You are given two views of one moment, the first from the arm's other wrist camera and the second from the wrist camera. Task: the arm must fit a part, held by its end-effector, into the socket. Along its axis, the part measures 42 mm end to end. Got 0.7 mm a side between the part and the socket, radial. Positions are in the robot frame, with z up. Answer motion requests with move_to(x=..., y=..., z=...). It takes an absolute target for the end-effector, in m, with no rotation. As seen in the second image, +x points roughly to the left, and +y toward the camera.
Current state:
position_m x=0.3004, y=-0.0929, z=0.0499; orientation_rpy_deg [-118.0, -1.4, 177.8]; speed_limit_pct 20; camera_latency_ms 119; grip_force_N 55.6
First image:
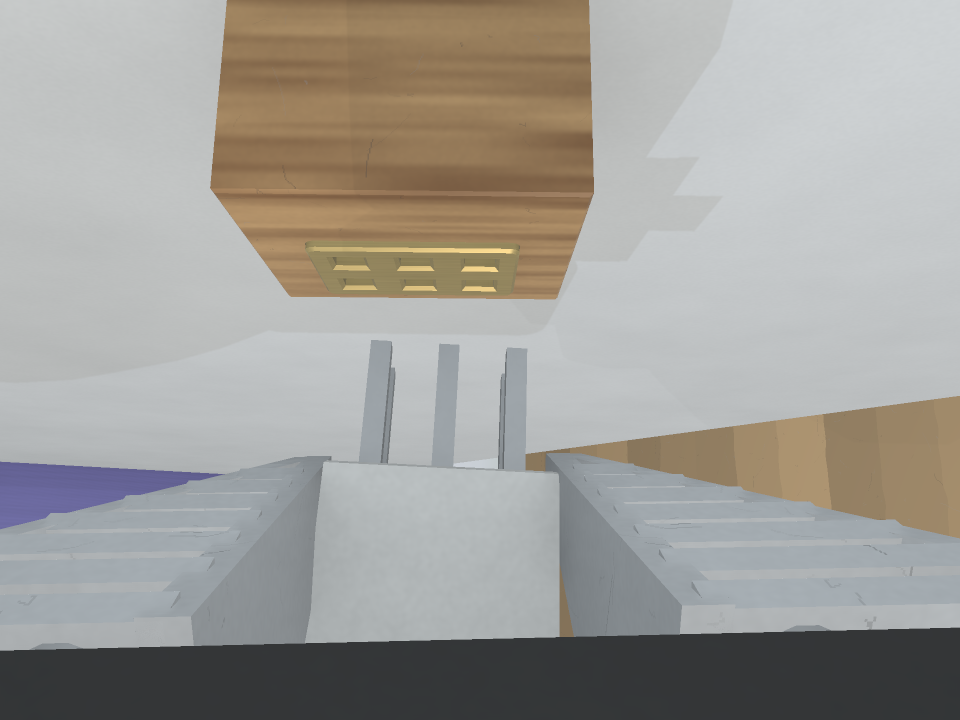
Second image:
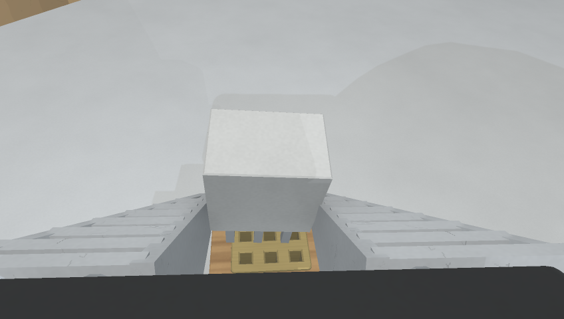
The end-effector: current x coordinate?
0.3004

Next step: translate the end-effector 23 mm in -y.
move_to(x=0.3004, y=-0.1159, z=0.0499)

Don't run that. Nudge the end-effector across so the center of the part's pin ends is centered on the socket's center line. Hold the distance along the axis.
move_to(x=0.2961, y=-0.0931, z=0.0499)
